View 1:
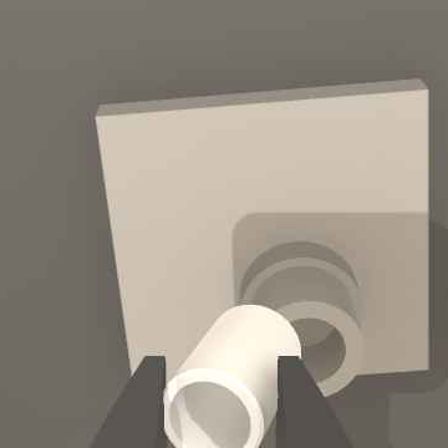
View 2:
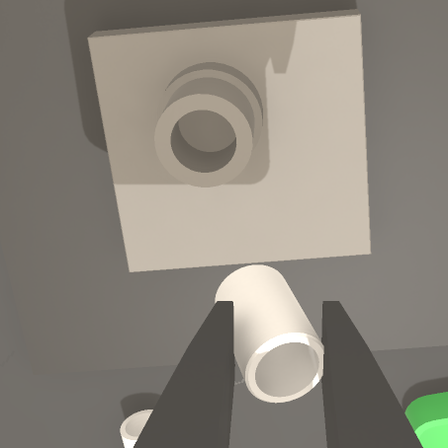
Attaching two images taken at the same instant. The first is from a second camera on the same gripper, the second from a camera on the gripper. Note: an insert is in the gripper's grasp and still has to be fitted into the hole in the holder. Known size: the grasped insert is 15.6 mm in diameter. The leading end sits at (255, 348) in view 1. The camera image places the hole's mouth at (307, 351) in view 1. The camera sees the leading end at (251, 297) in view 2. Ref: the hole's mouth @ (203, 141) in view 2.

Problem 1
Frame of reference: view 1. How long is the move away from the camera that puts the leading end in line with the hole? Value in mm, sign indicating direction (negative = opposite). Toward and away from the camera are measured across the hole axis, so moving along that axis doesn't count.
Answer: 23.4

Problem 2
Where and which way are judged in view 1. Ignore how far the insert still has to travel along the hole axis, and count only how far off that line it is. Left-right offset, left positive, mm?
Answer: 9.5 mm

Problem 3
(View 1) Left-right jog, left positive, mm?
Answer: -9.5 mm

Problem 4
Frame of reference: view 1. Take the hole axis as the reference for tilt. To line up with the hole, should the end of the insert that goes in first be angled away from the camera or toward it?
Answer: toward
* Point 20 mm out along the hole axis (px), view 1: (316, 405)
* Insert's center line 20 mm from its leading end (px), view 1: (218, 406)
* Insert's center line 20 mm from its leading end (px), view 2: (280, 355)
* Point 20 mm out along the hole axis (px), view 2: (195, 170)
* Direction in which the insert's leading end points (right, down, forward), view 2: [-0.30, -0.43, 0.85]
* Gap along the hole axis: 36.5 mm
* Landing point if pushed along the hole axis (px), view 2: (256, 224)
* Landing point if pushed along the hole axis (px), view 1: (249, 255)
